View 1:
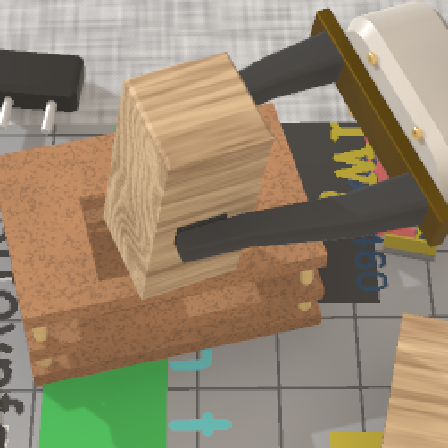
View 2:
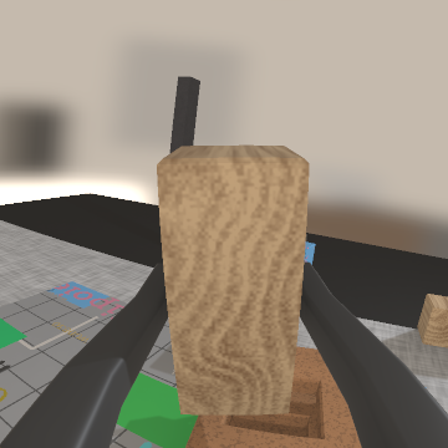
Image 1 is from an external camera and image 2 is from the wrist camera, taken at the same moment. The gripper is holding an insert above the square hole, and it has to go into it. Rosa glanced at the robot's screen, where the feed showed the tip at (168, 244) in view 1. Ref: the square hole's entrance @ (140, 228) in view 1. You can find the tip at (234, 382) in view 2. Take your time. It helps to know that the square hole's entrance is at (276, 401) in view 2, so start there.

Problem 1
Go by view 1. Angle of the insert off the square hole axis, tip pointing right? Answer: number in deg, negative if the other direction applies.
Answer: -8
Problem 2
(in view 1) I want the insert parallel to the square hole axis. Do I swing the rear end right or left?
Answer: Left
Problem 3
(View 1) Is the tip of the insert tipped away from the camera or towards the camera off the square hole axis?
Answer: Away
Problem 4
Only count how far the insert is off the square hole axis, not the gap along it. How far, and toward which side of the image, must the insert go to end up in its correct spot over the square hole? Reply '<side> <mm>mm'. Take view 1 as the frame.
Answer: left 10.1mm
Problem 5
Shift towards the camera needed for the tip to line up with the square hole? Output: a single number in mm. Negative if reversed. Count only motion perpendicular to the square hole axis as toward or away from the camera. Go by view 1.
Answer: -16.2
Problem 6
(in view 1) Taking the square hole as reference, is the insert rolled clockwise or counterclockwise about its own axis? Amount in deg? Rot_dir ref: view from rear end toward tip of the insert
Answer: 10° counterclockwise
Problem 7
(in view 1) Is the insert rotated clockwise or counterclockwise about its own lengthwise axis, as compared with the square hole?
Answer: Counterclockwise
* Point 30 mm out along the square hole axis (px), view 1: (137, 180)
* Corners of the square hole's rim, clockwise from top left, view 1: (82, 199), (177, 180), (200, 258), (101, 279)
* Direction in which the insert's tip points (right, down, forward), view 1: [-0.15, 0.59, 0.79]
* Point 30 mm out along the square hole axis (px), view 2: (289, 340)
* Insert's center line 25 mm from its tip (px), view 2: (234, 329)
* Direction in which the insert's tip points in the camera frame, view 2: [0.00, 0.95, 0.30]
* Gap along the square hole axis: 11.7 mm
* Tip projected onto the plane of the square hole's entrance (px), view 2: (231, 404)
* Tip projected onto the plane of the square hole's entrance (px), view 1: (169, 262)
